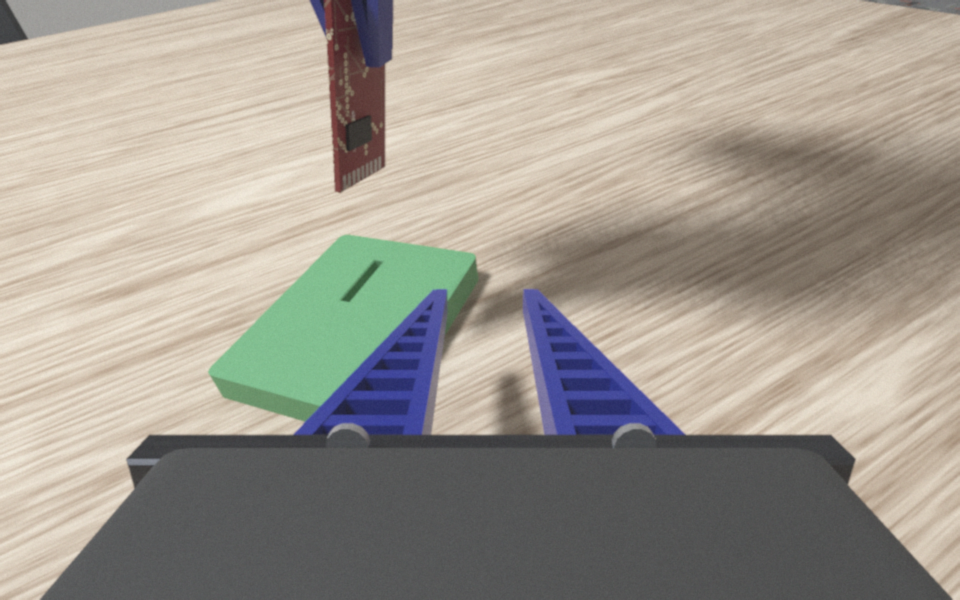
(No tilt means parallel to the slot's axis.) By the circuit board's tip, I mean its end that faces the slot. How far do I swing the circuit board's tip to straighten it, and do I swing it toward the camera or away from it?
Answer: 2°, away from the camera
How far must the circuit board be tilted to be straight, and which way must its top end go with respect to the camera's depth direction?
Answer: 2 degrees, top end toward the camera
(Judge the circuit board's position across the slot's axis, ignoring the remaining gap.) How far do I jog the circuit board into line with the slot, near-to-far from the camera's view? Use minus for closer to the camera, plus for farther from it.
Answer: +19.8 mm
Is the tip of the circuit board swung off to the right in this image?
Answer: No.
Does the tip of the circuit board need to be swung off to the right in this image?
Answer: Yes.
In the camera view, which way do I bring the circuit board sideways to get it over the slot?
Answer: To the left
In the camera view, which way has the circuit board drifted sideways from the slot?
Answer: To the right
